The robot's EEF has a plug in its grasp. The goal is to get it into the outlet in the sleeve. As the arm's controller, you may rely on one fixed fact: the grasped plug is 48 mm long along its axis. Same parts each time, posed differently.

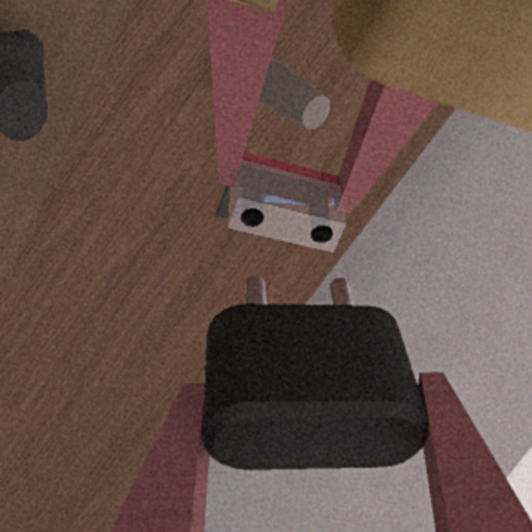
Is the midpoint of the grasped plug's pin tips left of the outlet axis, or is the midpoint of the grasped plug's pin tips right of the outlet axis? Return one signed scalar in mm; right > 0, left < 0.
1.6
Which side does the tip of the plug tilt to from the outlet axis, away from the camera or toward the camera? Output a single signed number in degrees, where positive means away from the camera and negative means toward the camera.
7
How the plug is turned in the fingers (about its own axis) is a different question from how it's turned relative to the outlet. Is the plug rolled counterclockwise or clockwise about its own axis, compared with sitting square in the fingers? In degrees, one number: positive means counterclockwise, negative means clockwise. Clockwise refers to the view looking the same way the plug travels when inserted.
-7
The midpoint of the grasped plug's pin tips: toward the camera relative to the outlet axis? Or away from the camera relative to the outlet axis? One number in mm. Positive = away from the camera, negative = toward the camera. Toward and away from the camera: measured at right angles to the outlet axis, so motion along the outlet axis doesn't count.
-5.5
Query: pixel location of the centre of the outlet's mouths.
(287, 226)
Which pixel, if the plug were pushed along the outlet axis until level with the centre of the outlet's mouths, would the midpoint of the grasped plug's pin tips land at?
(292, 208)

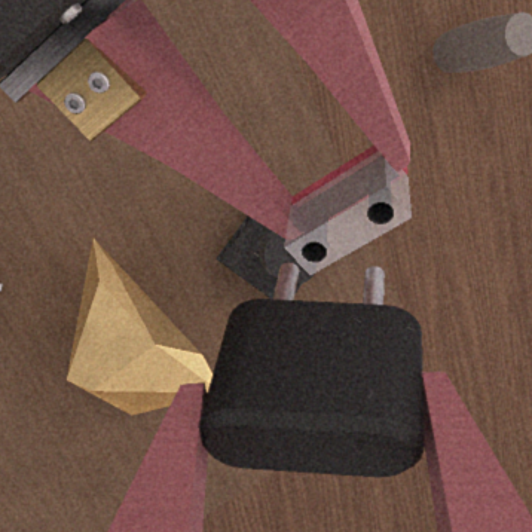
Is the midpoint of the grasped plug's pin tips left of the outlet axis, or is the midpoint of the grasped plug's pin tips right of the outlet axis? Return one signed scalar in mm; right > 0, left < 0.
-2.9
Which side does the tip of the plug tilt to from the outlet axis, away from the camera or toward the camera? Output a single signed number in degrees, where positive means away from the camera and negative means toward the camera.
-2
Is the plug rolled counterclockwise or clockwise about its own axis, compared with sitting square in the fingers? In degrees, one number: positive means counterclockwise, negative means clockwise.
0
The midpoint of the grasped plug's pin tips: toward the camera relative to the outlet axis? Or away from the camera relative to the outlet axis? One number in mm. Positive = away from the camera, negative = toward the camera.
3.4
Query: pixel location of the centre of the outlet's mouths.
(346, 233)
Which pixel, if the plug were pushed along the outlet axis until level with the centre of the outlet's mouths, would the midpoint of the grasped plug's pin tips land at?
(333, 244)

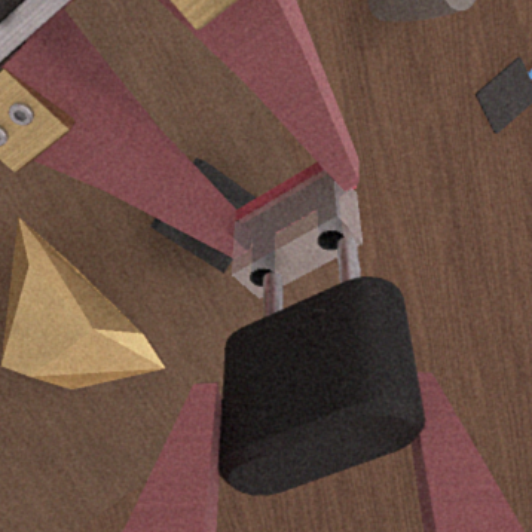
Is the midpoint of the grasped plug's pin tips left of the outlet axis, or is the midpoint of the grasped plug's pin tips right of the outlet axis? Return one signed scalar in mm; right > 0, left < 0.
2.8
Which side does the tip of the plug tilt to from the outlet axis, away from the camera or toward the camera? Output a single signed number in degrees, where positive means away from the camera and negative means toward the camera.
0
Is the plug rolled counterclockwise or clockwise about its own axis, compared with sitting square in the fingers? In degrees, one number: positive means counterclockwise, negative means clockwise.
30
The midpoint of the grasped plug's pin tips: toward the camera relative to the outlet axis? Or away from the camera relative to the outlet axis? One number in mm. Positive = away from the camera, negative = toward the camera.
-1.9
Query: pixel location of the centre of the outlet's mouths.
(296, 259)
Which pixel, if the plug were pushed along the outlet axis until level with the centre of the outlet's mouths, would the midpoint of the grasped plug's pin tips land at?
(308, 252)

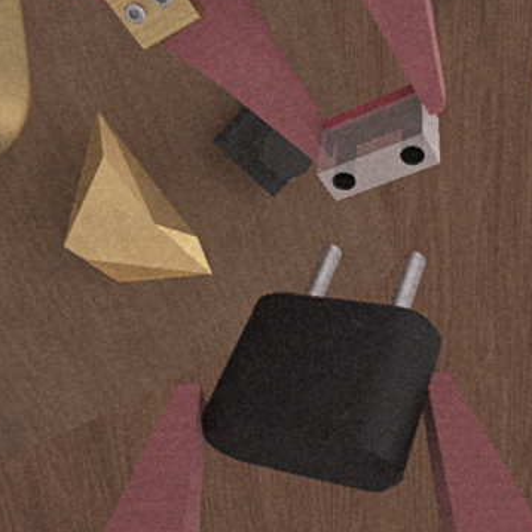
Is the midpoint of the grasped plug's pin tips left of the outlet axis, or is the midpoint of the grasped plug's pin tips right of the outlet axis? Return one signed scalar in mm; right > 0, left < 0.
0.0
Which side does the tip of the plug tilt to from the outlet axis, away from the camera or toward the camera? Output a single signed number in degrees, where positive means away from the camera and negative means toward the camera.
-6
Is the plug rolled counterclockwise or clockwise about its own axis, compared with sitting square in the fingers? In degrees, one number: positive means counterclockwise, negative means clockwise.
16
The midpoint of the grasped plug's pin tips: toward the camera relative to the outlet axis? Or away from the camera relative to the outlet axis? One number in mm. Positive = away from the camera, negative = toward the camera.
-4.2
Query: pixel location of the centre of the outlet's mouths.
(377, 168)
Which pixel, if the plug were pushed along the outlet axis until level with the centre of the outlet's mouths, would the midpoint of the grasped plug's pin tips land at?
(378, 155)

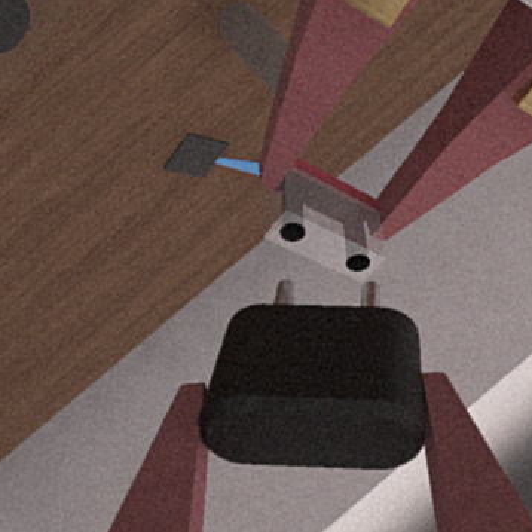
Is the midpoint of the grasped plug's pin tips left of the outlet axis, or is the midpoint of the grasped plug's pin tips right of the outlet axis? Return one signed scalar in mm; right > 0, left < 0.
0.1
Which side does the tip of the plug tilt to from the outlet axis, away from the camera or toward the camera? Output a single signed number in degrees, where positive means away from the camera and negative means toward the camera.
14
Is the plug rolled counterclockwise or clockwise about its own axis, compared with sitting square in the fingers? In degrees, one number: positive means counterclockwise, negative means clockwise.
0
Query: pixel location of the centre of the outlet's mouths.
(326, 248)
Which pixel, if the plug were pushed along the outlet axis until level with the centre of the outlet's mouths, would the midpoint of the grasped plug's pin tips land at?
(326, 248)

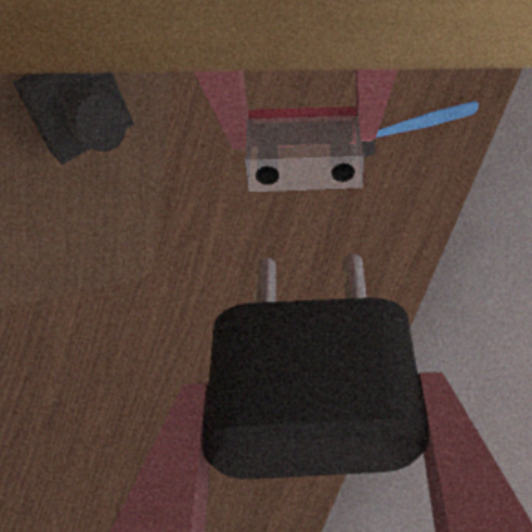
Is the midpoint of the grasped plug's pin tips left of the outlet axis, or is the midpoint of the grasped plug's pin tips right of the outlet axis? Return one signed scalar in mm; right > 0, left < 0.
0.0
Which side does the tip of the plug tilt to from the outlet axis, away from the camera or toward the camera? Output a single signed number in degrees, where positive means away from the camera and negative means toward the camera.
0
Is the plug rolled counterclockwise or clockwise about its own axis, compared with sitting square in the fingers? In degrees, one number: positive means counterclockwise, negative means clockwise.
0
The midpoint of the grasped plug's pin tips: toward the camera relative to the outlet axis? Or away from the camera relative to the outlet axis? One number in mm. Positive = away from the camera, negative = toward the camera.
0.0
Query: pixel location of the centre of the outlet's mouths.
(305, 174)
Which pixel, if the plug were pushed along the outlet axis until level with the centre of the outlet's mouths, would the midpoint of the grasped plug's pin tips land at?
(305, 174)

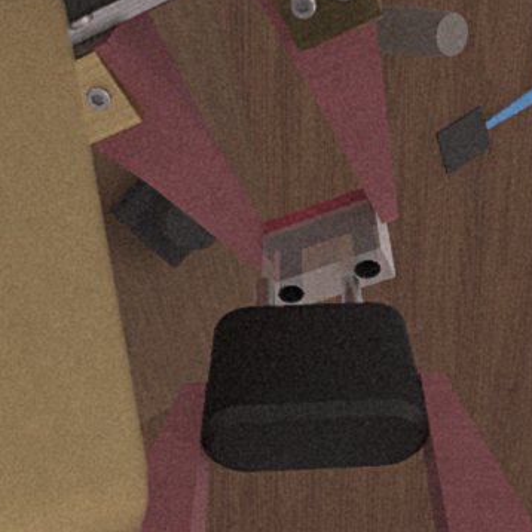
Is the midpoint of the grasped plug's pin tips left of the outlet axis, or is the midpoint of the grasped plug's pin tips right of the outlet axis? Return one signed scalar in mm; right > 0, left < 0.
-4.9
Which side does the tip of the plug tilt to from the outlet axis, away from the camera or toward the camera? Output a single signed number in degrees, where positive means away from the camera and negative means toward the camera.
11
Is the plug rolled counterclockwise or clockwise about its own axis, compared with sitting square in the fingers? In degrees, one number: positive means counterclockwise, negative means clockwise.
-1
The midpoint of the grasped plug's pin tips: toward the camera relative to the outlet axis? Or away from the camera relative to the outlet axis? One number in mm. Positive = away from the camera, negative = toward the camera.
-2.5
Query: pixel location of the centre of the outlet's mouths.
(328, 282)
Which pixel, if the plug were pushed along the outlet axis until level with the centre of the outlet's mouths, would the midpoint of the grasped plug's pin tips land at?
(307, 275)

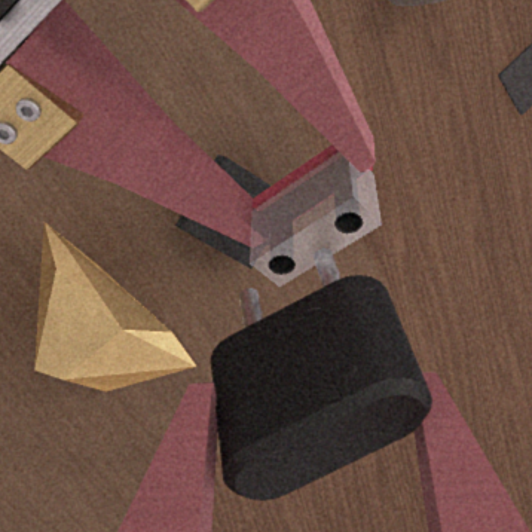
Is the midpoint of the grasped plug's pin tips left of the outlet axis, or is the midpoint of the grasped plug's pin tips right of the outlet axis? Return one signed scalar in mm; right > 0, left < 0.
-6.6
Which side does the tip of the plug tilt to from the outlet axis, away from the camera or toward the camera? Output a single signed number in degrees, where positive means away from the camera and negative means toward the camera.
6
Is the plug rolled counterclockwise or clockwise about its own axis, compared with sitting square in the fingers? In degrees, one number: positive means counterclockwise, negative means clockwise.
25
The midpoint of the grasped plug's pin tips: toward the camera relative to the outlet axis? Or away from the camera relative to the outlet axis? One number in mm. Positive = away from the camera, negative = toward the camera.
6.8
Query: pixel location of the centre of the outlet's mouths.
(314, 244)
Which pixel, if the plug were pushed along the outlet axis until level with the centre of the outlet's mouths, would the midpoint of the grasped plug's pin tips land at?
(285, 267)
